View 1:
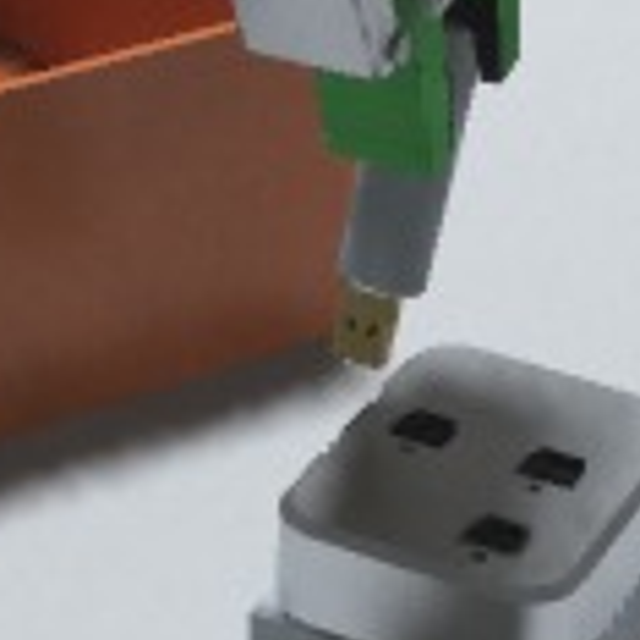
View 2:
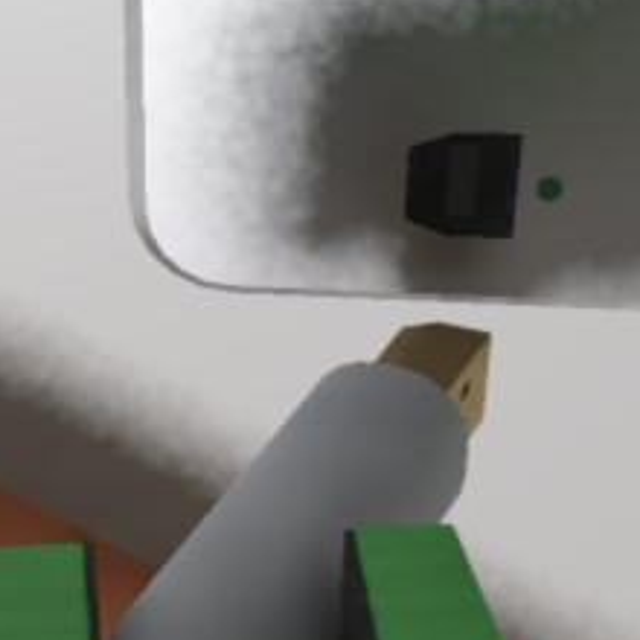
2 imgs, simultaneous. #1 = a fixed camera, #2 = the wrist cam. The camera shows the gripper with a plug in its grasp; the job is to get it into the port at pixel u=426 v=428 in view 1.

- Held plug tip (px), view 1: (362, 358)
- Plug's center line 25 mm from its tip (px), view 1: (399, 202)
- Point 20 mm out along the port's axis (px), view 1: (434, 315)
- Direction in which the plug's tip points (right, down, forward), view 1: [-0.19, 0.93, 0.32]
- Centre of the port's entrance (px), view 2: (461, 185)
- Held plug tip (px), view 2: (444, 365)
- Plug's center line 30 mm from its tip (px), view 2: (295, 561)
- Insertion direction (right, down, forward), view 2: [0.24, -0.62, 0.75]
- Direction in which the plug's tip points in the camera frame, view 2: [0.53, -0.53, 0.66]
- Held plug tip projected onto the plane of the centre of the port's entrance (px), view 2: (448, 307)
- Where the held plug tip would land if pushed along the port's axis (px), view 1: (359, 406)

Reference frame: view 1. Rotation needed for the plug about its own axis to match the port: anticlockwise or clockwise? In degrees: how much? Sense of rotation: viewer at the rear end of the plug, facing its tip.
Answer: 0 deg

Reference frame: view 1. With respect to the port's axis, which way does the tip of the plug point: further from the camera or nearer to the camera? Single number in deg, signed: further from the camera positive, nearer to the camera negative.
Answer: -16

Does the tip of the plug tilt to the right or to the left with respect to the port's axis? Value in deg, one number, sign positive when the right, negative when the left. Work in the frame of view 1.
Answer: -9

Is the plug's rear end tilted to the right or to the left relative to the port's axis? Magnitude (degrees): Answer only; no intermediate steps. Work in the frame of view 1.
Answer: Right, 9 deg

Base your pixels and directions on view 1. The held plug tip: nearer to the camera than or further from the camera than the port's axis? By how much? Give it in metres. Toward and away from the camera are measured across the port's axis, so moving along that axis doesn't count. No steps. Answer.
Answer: Further, 0.0048 m

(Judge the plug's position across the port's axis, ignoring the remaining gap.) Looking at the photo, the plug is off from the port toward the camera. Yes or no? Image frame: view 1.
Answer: No
